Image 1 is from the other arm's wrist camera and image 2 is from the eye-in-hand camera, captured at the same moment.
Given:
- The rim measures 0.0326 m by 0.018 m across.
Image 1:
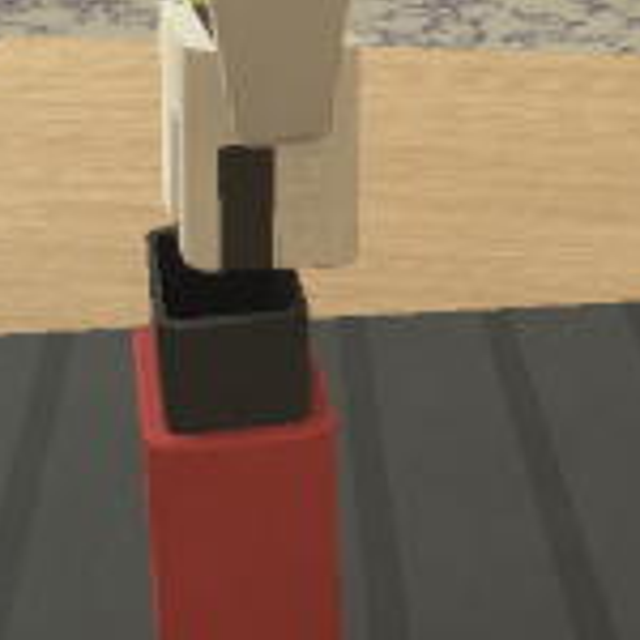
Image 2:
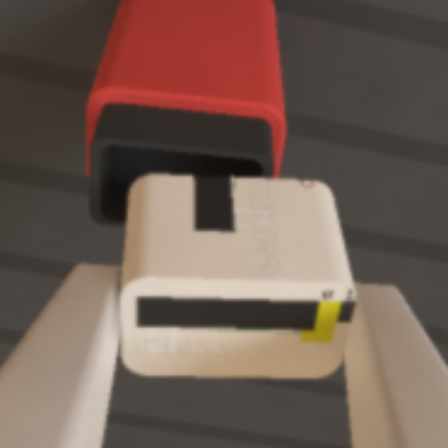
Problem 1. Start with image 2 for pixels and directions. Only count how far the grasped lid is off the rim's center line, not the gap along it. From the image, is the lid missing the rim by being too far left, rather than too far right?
No

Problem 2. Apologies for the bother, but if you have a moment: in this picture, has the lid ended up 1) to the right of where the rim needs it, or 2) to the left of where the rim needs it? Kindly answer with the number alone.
1

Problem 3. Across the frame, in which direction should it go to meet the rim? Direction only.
left

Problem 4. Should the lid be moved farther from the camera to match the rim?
No

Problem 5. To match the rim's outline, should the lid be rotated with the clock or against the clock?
with

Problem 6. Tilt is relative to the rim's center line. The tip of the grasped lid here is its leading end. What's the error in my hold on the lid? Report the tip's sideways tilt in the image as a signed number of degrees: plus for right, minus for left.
-3°

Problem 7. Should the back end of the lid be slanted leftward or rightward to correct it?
It should be slanted leftward.

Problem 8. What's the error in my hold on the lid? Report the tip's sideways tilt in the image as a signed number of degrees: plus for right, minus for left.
-3°

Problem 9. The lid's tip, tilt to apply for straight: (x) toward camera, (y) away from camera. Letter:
y
